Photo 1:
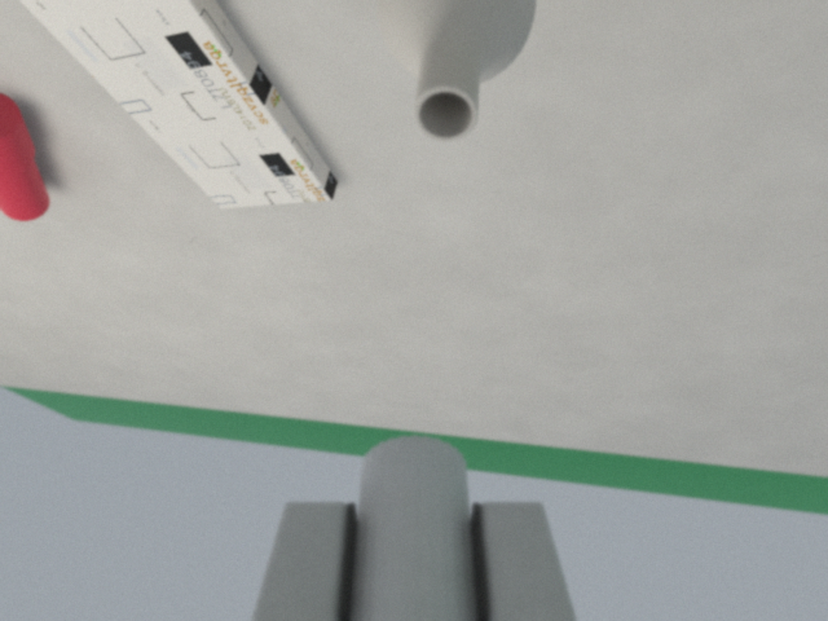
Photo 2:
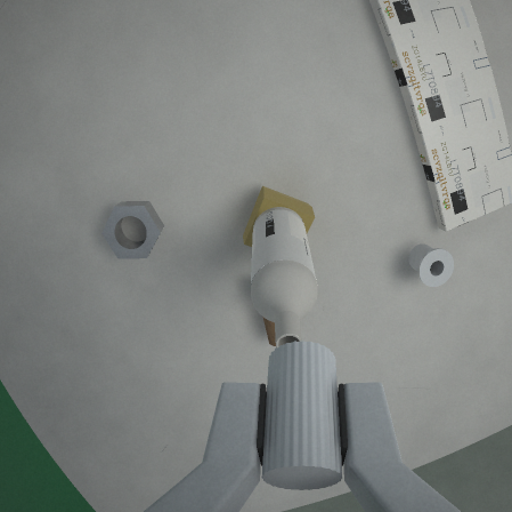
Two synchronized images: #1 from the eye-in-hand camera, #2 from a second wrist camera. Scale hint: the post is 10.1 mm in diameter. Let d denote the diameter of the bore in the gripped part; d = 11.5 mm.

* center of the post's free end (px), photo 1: (445, 115)
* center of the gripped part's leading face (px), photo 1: (413, 468)
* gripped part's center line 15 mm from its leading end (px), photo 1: (413, 560)
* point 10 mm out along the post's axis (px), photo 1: (441, 155)
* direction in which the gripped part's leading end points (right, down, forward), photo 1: [0.00, -0.66, 0.75]
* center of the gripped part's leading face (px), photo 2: (302, 361)
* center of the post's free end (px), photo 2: (289, 344)
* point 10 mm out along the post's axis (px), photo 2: (290, 362)
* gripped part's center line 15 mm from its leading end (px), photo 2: (302, 415)
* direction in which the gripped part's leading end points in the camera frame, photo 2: [0.00, -0.66, 0.75]
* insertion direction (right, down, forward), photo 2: [-0.09, -0.51, 0.86]
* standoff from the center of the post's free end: 43.8 mm
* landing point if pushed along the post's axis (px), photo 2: (290, 267)
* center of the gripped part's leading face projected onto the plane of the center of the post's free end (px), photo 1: (433, 261)

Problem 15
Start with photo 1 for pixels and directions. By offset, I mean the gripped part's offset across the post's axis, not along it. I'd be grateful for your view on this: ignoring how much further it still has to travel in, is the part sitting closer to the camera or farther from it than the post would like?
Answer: farther

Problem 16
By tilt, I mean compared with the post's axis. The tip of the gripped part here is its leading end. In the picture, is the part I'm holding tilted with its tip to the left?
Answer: Yes

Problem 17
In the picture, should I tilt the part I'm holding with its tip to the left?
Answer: No

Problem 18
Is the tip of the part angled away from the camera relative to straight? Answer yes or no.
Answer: yes

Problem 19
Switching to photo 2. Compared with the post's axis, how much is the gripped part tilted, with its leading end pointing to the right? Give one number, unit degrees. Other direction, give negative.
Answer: 6

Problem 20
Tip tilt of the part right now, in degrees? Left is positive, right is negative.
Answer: -6°
